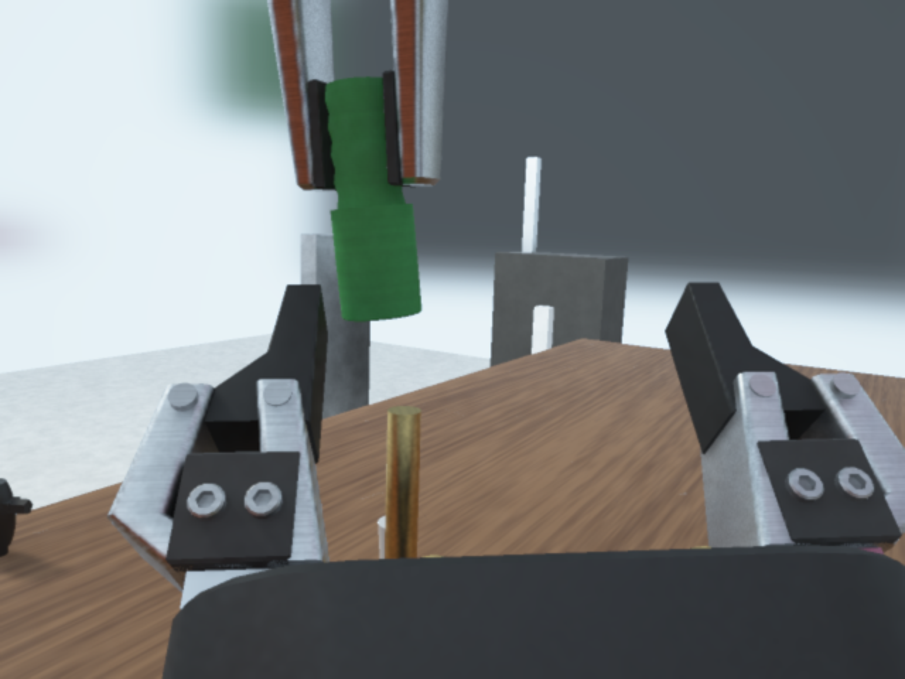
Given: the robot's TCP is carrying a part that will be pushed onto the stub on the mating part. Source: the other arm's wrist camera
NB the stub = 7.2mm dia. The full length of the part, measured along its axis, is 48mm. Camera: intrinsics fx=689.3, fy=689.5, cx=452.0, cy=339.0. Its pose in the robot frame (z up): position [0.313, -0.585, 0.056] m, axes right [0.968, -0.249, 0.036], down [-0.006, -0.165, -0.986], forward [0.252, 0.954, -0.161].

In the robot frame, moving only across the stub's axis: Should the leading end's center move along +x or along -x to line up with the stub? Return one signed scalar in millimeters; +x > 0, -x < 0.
4
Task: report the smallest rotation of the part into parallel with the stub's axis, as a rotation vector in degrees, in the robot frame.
[1, 7, 0]
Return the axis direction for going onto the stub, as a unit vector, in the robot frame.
[0.00, 0.00, -1.00]
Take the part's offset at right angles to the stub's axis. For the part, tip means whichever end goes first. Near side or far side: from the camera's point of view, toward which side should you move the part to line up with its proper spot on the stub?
Near side
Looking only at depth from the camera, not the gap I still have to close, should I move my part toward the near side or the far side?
Toward the near side.
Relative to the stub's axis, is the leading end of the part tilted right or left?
Right
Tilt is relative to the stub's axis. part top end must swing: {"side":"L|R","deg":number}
{"side":"R","deg":7}
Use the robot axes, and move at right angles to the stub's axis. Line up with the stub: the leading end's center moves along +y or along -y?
-y
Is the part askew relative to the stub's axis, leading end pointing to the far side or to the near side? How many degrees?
0 deg
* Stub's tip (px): (404, 410)
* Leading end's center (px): (382, 314)
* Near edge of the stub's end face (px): (404, 414)
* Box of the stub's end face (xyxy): [387, 405, 421, 414]
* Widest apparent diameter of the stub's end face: 34 px
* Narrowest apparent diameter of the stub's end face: 9 px
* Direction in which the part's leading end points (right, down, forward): [0.08, 0.98, 0.18]
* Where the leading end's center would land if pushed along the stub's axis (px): (380, 400)
